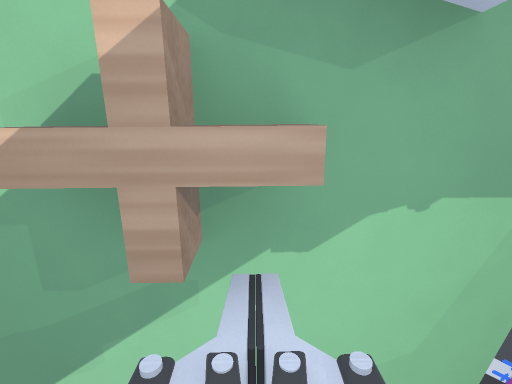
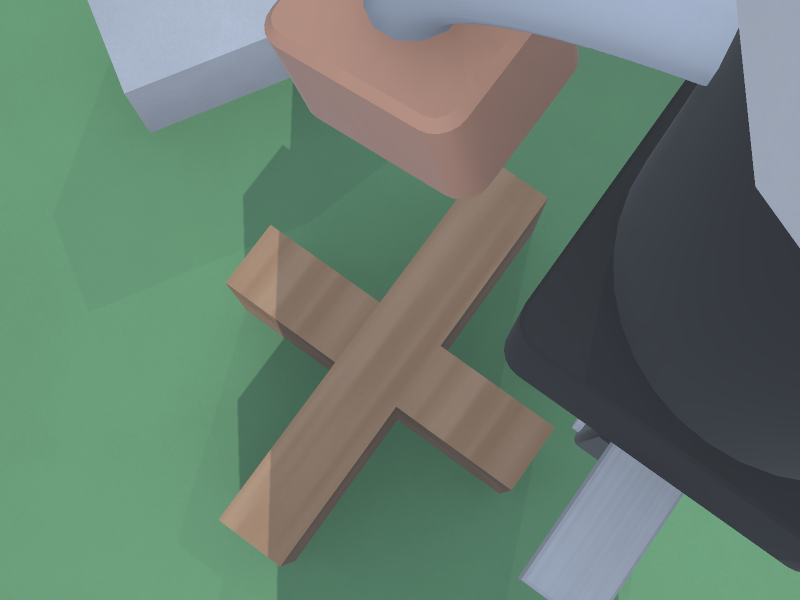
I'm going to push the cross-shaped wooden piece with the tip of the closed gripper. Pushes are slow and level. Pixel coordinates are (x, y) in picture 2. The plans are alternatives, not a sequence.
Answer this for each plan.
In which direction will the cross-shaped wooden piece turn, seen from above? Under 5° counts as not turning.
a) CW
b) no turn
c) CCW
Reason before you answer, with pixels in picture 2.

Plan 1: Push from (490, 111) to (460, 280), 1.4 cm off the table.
Center of mass: (389, 364)
Looking along the push, its line passes 1.3 cm left of the center of mass.
Pushing on the left turns it clockwise.
Answer: a

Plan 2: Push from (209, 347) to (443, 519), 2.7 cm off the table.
Center of mass: (389, 364)
Looking along the push, its line passes 2.2 cm right of the center of mass.
Pushing on the right turns it counterclockwise.
Answer: c

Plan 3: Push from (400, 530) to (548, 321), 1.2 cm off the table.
Center of mass: (389, 364)
Looking along the push, its line passes 2.4 cm right of the center of mass.
Pushing on the right turns it counterclockwise.
Answer: c
